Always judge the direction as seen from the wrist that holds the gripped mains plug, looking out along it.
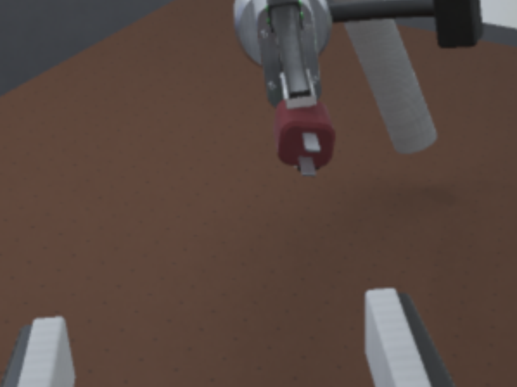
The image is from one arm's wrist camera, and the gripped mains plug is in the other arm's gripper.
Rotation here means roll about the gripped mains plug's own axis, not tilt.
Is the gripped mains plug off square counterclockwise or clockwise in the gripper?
counterclockwise
